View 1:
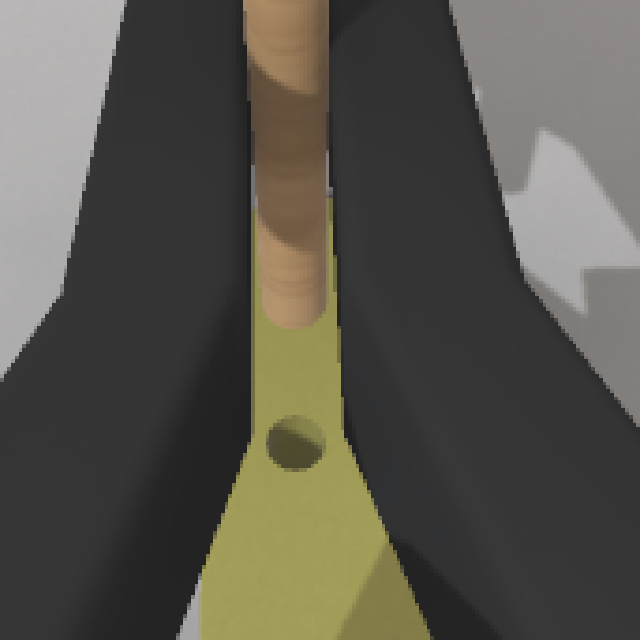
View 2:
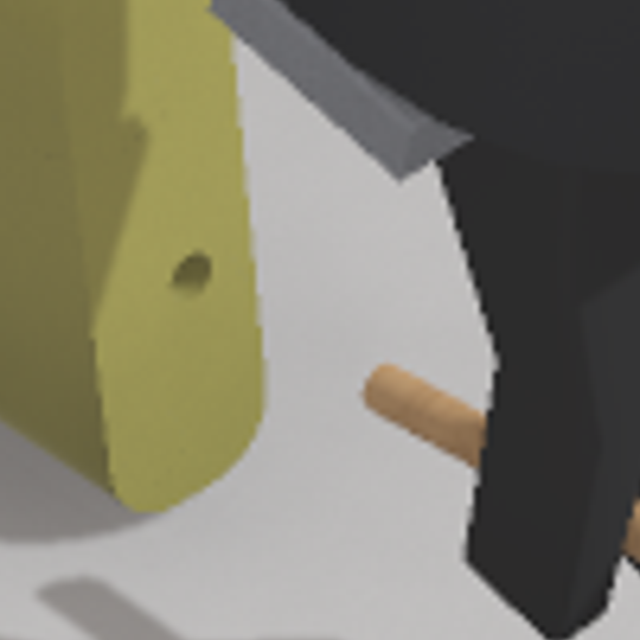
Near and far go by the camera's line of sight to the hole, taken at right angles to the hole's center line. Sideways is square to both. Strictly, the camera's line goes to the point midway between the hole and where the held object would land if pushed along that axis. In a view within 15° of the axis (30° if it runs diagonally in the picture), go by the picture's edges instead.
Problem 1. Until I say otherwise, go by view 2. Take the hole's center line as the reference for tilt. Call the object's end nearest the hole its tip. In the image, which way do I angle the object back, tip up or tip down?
Tip up
